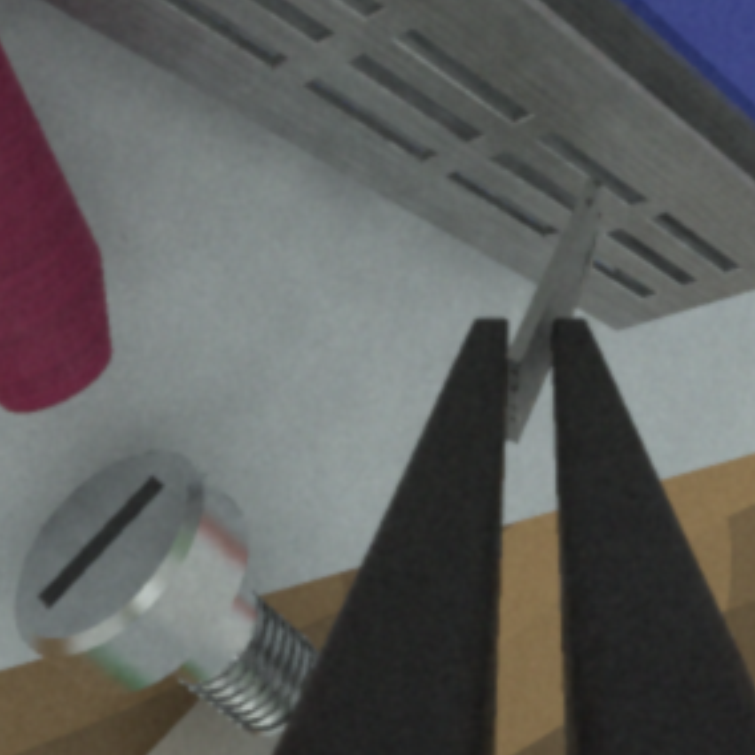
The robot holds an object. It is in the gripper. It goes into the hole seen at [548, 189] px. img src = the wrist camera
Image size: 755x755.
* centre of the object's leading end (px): x=590, y=225
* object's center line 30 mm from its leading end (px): x=517, y=391
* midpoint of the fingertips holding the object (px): x=530, y=334
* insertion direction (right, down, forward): [0.00, -0.83, 0.56]
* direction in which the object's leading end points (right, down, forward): [0.37, -0.70, 0.61]
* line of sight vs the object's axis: 56°
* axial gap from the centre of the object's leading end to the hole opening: 7.7 mm
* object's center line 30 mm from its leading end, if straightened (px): x=597, y=416
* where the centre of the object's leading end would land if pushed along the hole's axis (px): x=589, y=182
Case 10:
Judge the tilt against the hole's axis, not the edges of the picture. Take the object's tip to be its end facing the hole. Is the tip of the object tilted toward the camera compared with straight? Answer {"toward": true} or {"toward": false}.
{"toward": false}
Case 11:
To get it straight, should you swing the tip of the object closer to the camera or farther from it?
closer
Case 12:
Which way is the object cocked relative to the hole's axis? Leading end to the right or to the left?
right
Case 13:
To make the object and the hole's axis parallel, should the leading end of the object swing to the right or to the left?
left
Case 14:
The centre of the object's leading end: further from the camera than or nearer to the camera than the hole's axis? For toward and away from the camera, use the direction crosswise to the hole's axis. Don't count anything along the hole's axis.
nearer
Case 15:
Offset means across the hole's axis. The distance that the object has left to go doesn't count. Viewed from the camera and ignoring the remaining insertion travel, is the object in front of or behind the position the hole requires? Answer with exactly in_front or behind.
in_front
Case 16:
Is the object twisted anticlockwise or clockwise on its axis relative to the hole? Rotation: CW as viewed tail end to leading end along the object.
clockwise
